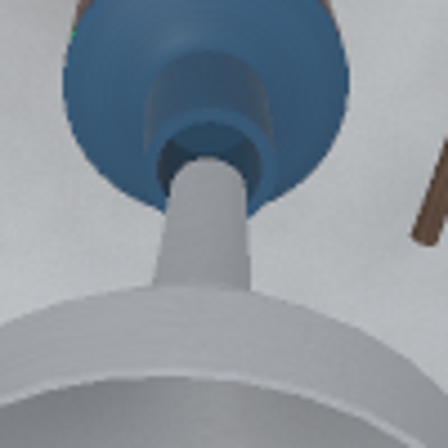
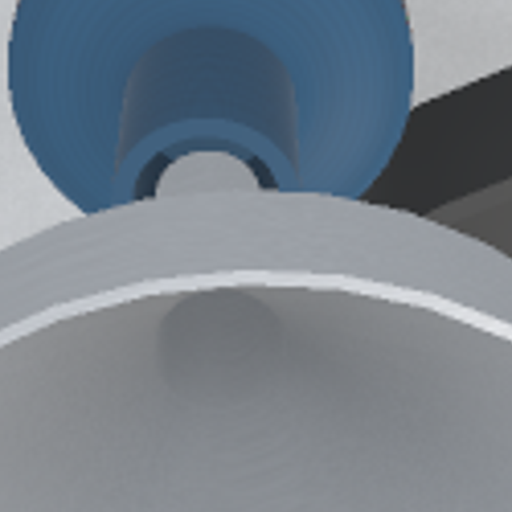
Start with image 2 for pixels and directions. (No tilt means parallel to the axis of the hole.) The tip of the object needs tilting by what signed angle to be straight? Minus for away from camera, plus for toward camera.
+4°
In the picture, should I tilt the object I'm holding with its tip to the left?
No
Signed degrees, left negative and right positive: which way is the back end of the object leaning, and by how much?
+3°
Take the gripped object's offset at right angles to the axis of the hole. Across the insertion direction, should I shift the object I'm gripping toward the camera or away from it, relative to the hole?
I should shift it away from the camera.
